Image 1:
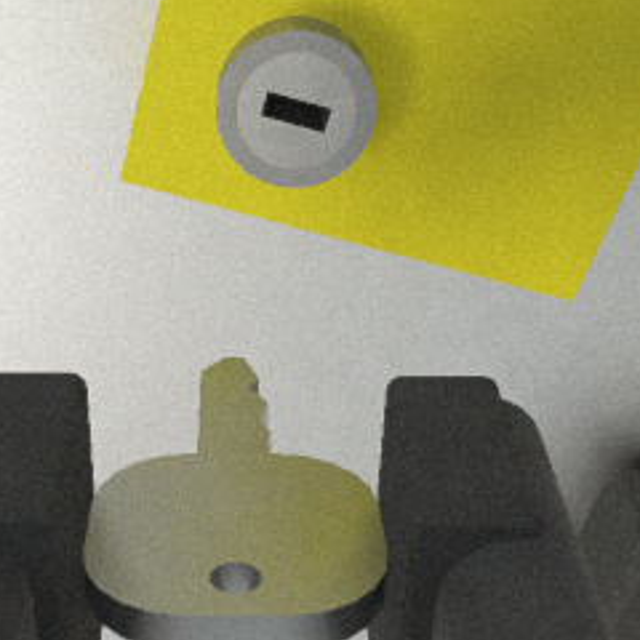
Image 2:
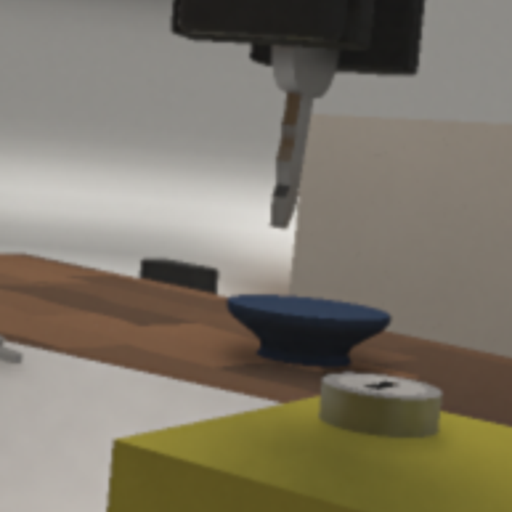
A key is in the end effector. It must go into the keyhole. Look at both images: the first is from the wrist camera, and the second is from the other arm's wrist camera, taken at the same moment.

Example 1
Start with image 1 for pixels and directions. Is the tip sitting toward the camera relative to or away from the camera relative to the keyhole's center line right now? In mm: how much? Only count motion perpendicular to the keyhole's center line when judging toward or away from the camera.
away, 19.4 mm
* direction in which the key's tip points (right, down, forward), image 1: [0.00, -0.51, 0.86]
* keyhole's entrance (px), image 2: x=382, y=385
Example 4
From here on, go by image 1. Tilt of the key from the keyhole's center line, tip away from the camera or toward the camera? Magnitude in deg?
away, 4°
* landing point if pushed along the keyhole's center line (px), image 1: x=235, y=280
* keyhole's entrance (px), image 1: x=296, y=112
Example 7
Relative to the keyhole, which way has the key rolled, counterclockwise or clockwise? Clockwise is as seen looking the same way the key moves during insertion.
counterclockwise
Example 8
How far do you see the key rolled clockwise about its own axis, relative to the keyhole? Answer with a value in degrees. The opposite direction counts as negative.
-15
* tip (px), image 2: x=278, y=228
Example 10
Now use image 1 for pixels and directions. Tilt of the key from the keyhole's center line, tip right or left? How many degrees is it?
left, 1°
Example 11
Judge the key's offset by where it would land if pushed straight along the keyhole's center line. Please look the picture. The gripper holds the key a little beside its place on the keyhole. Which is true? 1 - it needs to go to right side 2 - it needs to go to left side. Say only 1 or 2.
1
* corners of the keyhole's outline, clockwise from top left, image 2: x=361, y=386, x=385, y=381, x=402, y=384, x=378, y=390
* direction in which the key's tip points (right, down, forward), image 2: [-0.16, 0.98, 0.08]
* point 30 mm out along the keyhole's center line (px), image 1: x=307, y=227
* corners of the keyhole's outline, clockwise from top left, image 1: x=267, y=90, x=332, y=108, x=324, y=133, x=260, y=115
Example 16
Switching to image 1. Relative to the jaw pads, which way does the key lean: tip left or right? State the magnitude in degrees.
left, 1°
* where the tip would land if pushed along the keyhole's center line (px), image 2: x=265, y=359
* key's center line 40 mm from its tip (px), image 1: x=235, y=602
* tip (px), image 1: x=234, y=368
